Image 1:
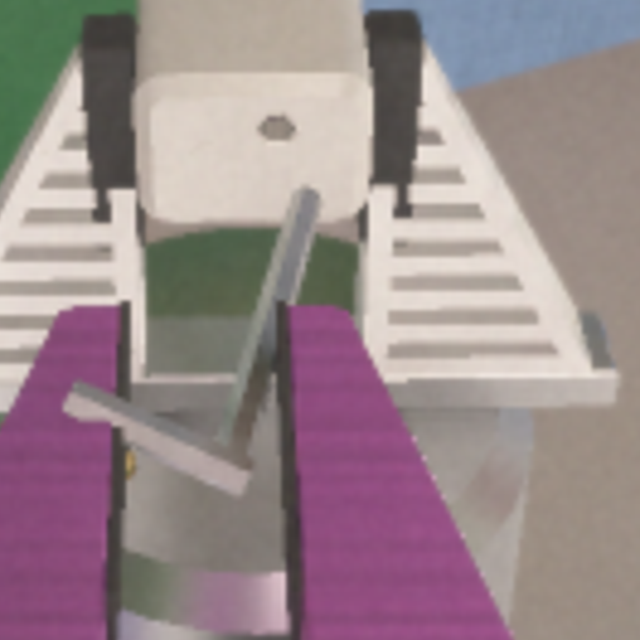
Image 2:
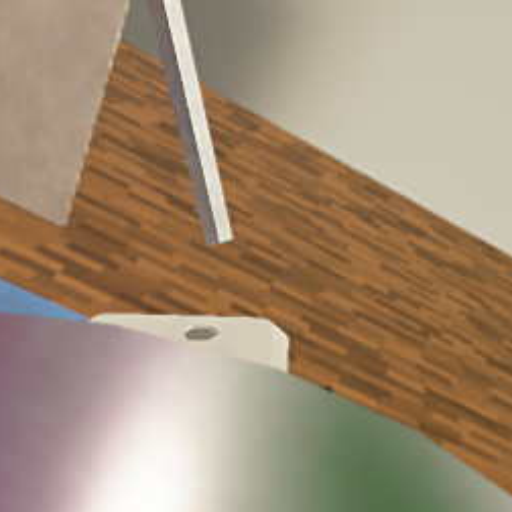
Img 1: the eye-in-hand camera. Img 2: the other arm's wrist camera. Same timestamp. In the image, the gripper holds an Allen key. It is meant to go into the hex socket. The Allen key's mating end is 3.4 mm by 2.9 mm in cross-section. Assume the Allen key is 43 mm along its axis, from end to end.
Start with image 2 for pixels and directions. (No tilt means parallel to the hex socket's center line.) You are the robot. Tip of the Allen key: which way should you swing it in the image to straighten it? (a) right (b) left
b

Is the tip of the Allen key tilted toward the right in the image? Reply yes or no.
yes

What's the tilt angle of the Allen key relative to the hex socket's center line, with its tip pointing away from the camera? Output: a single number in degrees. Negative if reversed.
-9

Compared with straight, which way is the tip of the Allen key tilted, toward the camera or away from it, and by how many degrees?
Toward the camera, 9°

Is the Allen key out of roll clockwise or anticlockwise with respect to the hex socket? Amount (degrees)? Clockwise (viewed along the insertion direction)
Unclear from this view: somewhere between 35° clockwise and 5° clockwise. I'd look again from closer, or from another side.
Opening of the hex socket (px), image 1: (276, 130)
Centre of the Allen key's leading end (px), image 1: (307, 198)
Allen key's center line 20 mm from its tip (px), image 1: (273, 315)
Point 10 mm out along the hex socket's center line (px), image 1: (280, 190)
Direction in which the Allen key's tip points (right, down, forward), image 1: [0.21, -0.51, 0.83]
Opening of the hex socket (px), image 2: (200, 332)
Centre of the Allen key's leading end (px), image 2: (219, 241)
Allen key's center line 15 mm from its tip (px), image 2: (183, 86)
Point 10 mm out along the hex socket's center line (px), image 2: (195, 248)
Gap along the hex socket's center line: 11 mm
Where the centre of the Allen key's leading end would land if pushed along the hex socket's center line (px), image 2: (223, 333)
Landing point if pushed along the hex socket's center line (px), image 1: (302, 131)
